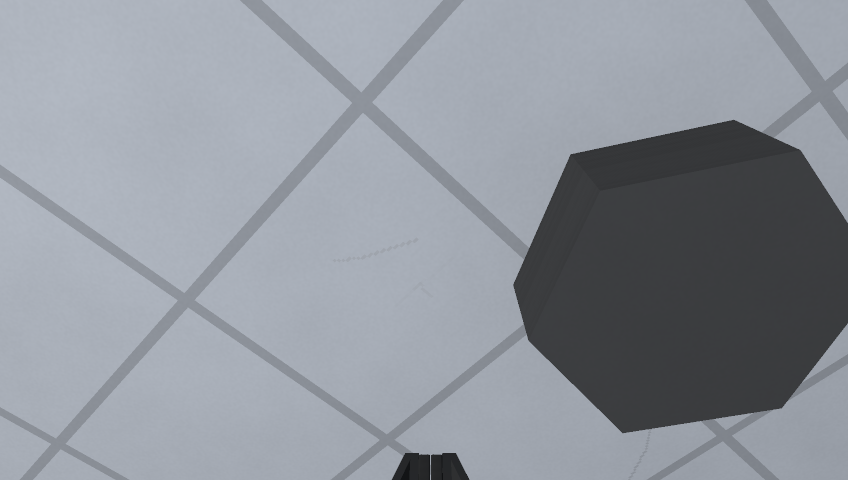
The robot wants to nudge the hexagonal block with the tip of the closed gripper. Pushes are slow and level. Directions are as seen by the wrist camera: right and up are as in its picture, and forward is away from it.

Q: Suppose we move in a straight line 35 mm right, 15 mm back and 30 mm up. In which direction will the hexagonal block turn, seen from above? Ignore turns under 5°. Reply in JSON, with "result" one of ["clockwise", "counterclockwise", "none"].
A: {"result": "none"}

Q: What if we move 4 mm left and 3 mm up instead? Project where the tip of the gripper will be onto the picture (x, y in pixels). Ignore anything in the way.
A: (410, 452)
